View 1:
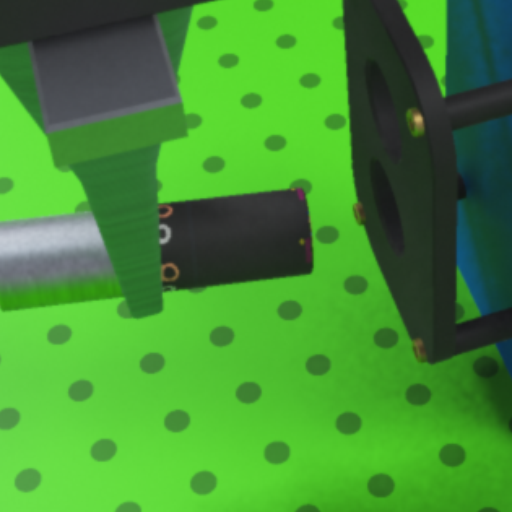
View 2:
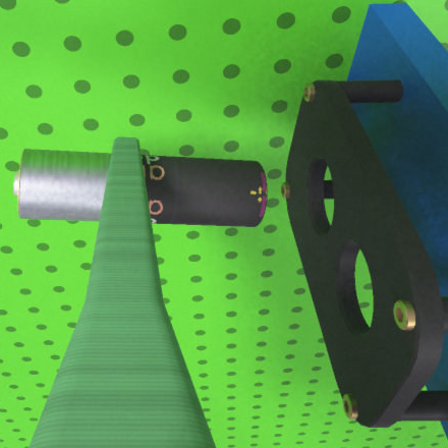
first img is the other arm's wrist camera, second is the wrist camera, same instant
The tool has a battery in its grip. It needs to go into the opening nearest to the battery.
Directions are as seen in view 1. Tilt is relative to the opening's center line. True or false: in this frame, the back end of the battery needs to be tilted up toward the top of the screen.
False
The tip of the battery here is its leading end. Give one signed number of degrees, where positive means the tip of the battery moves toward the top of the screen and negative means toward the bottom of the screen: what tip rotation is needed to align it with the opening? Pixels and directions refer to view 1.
9
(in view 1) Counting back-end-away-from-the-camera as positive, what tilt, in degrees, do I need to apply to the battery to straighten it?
-3 degrees
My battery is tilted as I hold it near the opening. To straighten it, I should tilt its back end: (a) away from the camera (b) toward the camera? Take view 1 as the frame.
b
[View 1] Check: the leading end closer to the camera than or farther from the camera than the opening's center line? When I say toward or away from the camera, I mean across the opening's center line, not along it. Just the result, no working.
Farther
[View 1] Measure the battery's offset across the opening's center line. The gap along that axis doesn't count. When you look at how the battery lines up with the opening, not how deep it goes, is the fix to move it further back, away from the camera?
No
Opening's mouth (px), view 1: [386, 207]
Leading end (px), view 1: [307, 230]
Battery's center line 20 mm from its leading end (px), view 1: [185, 244]
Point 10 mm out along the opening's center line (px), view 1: [329, 223]
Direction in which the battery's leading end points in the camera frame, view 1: [0.98, -0.10, 0.15]
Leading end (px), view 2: [255, 193]
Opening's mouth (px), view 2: [319, 195]
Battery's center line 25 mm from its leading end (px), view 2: [142, 188]
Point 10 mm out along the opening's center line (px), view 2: [272, 196]
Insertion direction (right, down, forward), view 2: [1.00, -0.02, -0.01]
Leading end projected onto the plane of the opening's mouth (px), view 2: [318, 192]
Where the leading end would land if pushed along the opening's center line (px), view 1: [386, 208]
